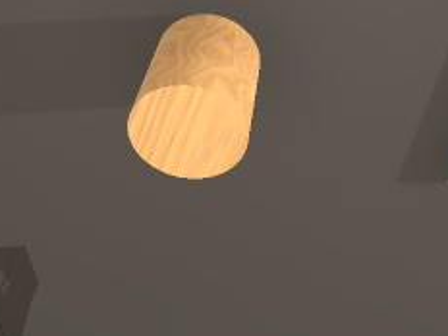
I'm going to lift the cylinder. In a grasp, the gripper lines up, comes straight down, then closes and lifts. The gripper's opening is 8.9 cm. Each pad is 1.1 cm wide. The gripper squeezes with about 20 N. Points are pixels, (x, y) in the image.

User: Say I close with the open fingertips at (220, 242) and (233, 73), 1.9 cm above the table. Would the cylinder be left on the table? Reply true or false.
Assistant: true
